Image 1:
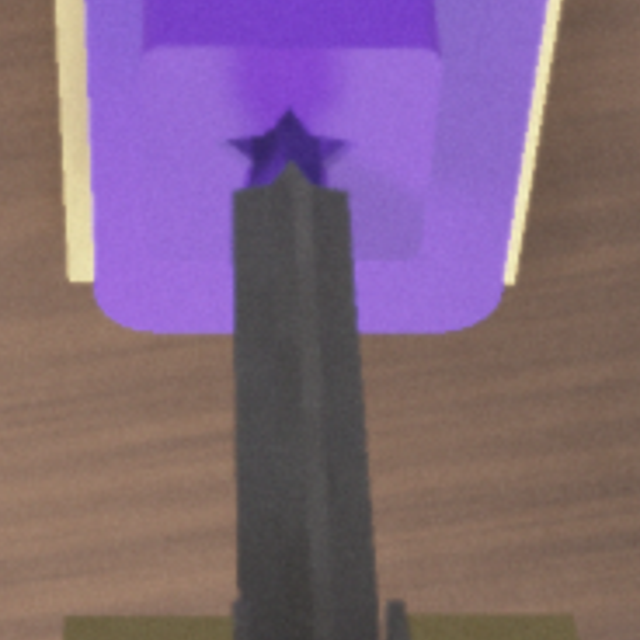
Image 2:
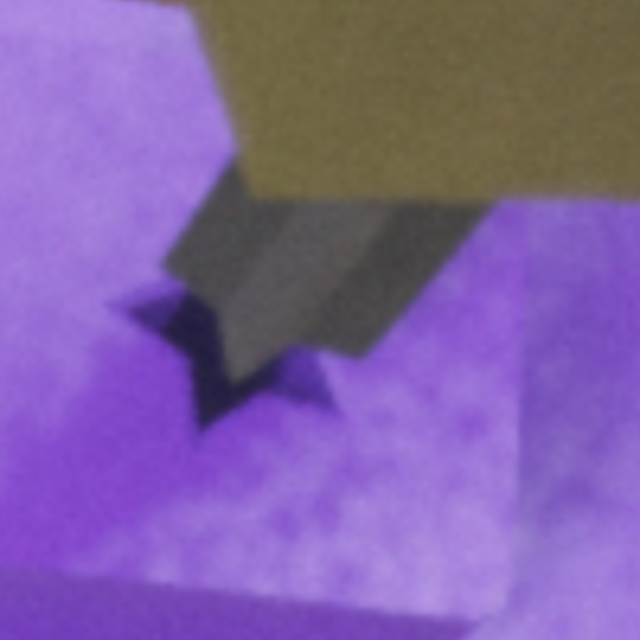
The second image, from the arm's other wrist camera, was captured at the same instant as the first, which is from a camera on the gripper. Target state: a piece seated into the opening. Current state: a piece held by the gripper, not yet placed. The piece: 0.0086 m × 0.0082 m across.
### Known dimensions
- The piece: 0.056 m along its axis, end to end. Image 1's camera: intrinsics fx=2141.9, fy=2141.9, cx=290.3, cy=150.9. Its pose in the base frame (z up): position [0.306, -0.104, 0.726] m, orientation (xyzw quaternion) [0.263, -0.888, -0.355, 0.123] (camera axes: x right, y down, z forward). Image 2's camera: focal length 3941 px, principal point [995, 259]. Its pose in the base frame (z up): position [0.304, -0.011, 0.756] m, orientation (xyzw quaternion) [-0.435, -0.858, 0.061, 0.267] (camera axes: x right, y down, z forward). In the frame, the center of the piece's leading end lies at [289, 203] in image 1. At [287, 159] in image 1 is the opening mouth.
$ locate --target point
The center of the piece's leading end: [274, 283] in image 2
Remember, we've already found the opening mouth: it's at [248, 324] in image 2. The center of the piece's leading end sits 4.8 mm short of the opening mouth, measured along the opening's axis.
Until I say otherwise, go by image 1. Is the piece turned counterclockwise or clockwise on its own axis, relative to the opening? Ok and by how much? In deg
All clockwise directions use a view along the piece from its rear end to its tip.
0°
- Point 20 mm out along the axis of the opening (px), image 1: [296, 365]
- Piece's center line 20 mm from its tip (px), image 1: [298, 418]
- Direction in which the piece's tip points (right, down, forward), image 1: [-0.03, -0.70, 0.72]
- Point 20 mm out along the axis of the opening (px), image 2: [388, 138]
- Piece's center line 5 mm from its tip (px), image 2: [308, 239]
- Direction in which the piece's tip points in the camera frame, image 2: [-0.40, 0.34, 0.85]
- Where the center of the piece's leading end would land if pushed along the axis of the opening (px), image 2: [244, 324]
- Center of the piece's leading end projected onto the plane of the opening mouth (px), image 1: [287, 158]
